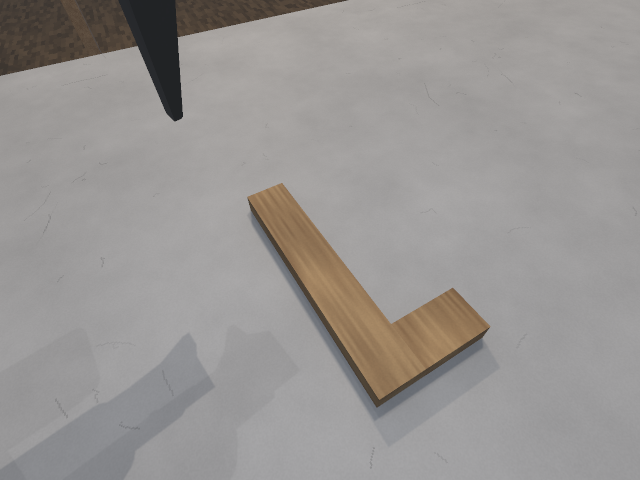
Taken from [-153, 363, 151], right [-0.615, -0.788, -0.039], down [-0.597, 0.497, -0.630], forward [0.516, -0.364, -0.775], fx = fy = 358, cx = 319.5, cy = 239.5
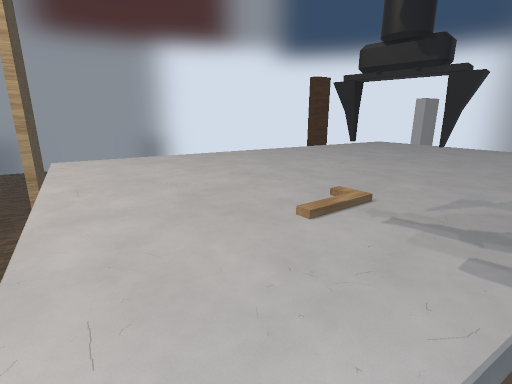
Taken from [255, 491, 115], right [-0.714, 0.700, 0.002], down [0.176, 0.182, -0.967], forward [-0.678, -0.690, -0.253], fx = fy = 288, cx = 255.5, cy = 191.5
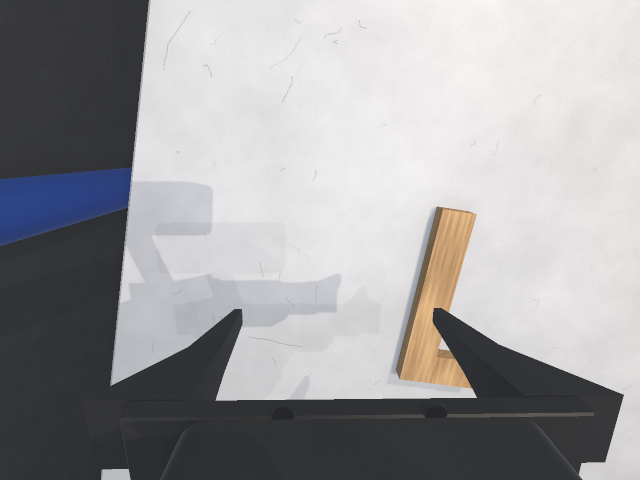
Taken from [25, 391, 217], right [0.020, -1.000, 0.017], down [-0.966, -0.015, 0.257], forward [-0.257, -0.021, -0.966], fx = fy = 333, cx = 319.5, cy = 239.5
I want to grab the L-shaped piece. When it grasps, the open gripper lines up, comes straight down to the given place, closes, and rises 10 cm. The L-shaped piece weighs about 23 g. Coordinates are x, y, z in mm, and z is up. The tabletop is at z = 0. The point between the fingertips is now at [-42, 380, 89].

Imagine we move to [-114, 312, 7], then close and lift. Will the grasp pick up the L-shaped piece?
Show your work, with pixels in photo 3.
Open fingertips: [364, 352] and [476, 351]
Their height above the table: 7 mm
Way in: clear.
The fingers overlap it by 4 mm from their tips.
Width at the pads: 29 mm
Once gripped, the pads press on it about 10° from head-on.
Weight: about 23 g
Center of mass: [437, 314], 30 mm horizontally from the middle of where it's gripped
The pads can hold that.
Answer: Yes

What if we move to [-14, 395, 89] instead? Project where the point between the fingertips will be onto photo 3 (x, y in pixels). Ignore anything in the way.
[304, 252]

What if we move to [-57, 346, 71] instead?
[404, 324]

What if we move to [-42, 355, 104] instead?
[407, 334]

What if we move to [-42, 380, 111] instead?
[342, 343]

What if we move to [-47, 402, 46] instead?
[293, 286]

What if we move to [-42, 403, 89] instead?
[284, 314]

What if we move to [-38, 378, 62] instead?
[338, 282]

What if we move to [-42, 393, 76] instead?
[308, 301]
